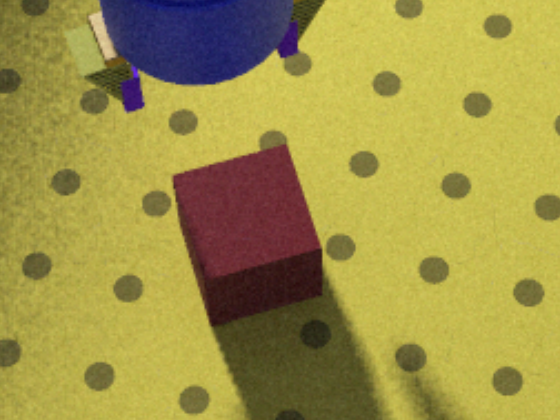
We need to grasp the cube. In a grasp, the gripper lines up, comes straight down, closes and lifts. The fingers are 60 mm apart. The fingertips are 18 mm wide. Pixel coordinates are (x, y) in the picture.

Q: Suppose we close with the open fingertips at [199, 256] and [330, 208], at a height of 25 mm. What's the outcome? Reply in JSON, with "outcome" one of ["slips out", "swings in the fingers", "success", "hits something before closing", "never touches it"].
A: {"outcome": "hits something before closing"}
